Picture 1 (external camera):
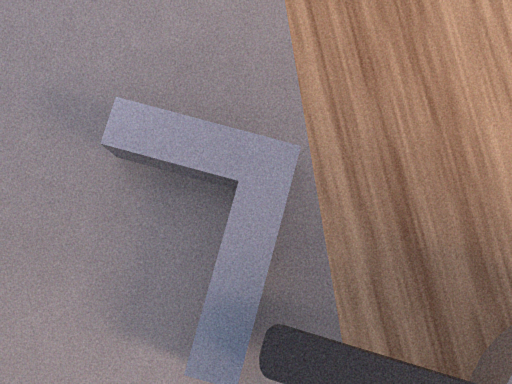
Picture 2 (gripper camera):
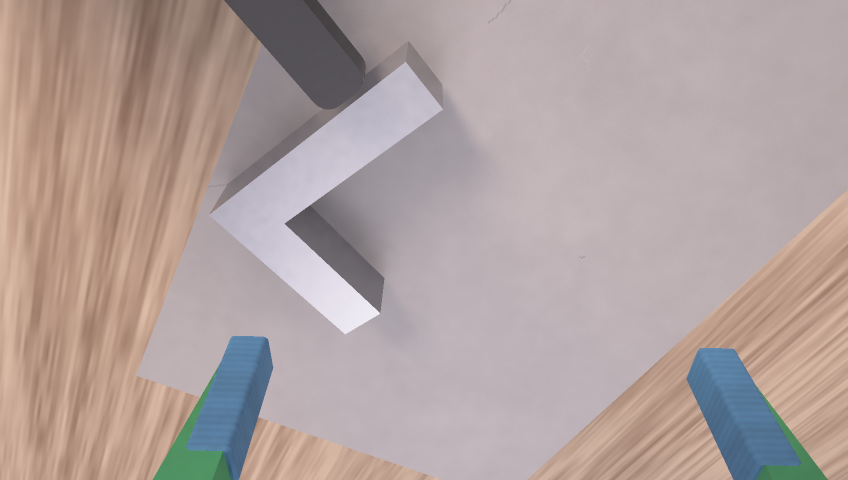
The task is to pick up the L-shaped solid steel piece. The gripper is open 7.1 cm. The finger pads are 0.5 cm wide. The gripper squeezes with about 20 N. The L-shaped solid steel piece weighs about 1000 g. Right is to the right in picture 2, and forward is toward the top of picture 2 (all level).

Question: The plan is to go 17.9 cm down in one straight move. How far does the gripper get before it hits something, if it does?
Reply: About 14.0 cm
